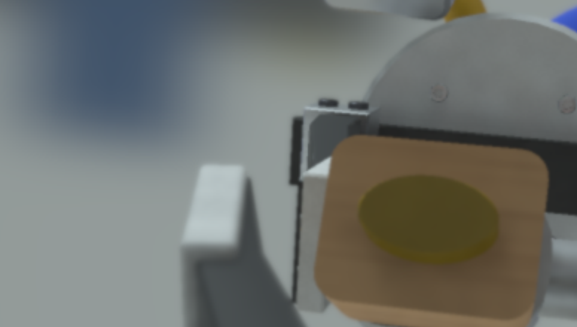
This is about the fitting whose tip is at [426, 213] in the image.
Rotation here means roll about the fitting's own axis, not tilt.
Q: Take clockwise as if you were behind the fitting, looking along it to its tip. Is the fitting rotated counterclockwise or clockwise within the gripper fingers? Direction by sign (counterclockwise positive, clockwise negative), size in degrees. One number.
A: 0
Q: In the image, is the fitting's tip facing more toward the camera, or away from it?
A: toward
